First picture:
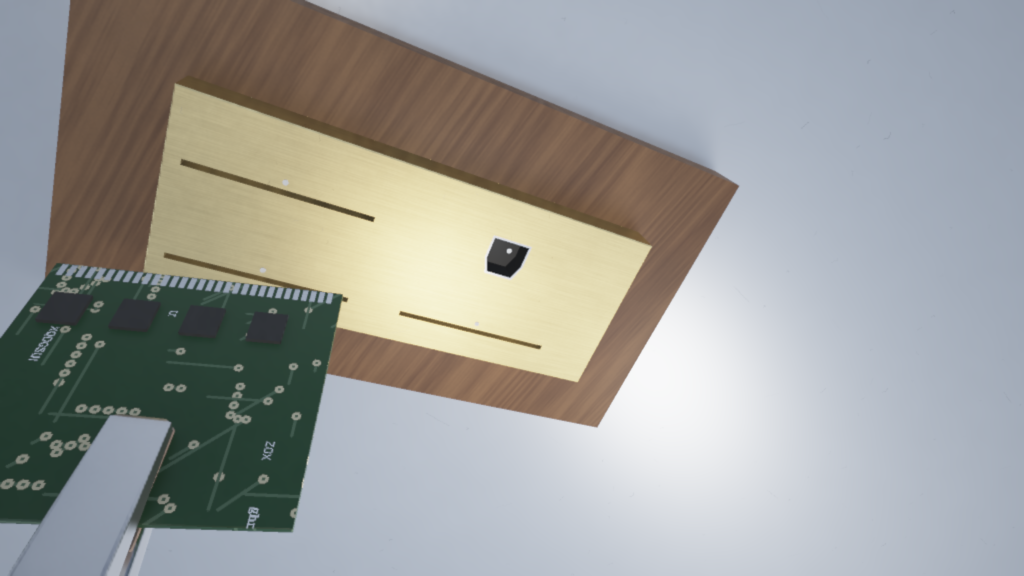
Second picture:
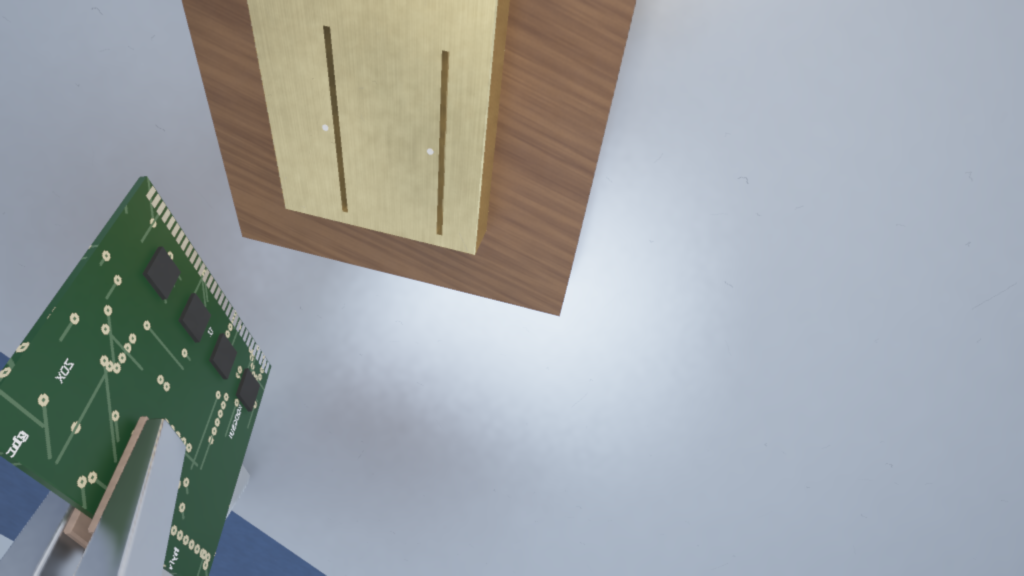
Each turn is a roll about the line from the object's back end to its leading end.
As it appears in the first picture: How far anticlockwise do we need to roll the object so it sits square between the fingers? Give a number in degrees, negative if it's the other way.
-5
